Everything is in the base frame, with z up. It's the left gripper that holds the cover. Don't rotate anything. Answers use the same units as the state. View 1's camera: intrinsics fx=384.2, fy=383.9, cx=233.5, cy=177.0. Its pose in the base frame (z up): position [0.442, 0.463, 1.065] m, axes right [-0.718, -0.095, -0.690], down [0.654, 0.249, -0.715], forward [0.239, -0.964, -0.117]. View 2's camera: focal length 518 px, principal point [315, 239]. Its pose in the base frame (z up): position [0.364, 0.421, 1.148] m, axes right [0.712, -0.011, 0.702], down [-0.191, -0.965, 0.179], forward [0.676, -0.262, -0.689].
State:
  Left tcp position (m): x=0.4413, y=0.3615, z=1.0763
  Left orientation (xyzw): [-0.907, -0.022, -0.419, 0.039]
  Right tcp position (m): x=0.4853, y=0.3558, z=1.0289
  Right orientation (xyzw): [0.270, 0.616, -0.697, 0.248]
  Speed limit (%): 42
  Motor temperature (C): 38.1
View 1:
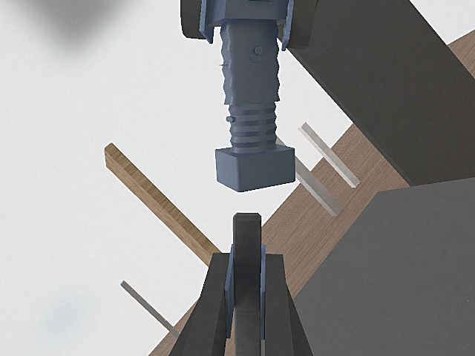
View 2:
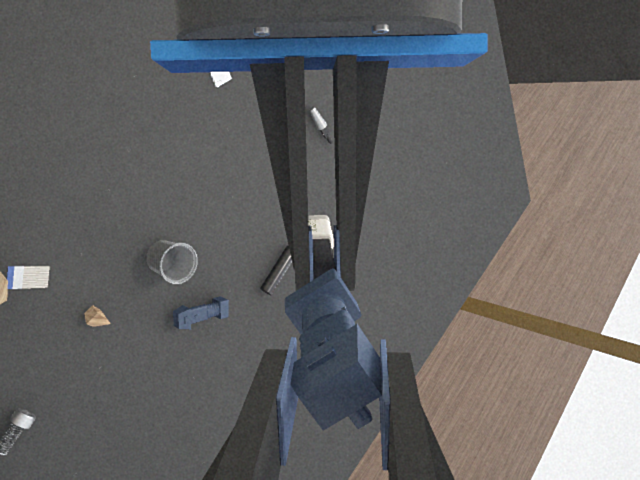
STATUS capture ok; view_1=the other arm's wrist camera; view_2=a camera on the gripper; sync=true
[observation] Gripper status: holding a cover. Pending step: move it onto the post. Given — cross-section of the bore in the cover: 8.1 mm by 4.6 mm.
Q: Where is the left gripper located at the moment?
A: x=0.4413, y=0.3615, z=1.0763
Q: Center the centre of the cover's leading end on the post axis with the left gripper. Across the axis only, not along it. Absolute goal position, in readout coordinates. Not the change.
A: x=0.4430, y=0.3614, z=1.0779
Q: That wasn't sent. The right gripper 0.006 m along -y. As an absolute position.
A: x=0.4853, y=0.3498, z=1.0289
